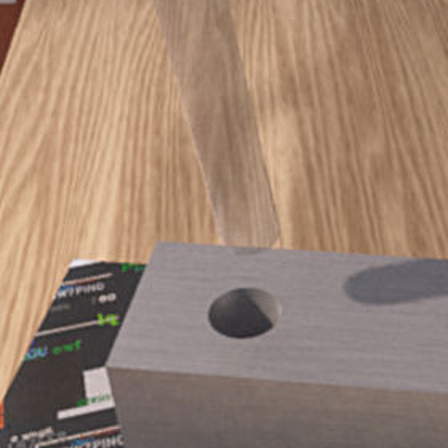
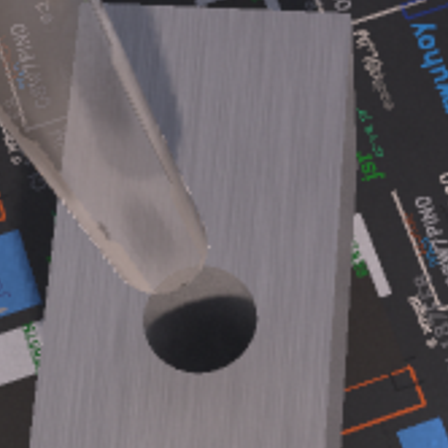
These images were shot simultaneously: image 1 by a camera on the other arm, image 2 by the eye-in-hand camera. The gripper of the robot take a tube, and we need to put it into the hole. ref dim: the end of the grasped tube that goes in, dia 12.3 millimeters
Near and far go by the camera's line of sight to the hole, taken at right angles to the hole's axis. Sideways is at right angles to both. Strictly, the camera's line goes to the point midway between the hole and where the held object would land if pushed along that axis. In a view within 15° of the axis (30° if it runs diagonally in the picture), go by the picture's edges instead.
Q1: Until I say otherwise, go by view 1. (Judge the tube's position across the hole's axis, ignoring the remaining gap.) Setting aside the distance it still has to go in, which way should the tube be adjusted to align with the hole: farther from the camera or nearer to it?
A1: Nearer
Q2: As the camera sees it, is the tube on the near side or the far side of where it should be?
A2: the far side
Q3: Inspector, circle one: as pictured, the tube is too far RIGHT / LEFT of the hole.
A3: Right
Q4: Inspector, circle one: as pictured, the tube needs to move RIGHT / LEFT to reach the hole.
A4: Left
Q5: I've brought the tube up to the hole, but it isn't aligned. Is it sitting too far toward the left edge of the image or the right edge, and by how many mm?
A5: The right edge, 2.9 mm
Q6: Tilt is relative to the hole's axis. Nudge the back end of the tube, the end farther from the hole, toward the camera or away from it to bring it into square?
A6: Toward the camera
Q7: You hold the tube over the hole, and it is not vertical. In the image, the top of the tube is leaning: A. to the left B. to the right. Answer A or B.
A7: A
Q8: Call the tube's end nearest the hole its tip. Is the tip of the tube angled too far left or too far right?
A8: Too far right
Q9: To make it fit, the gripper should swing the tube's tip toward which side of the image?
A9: Left
